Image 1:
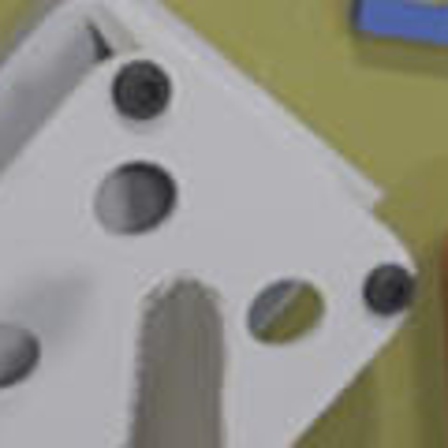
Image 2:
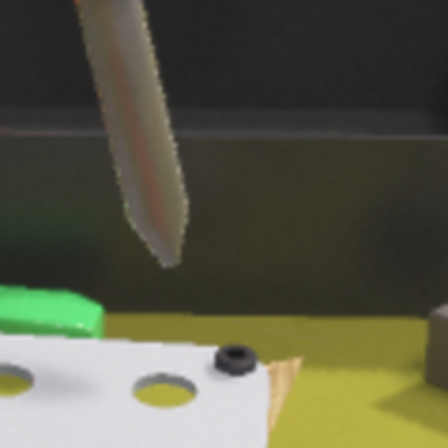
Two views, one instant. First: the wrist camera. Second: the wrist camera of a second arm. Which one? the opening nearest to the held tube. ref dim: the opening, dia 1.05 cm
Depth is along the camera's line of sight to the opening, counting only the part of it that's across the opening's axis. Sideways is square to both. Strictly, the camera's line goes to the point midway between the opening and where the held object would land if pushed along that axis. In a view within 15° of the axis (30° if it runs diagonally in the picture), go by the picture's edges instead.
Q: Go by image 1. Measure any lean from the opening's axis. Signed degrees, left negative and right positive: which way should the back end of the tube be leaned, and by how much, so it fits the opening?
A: +16°
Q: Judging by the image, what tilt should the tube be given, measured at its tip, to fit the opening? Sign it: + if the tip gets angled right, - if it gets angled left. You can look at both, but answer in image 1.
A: -16°
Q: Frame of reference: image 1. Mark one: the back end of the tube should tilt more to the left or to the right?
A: right
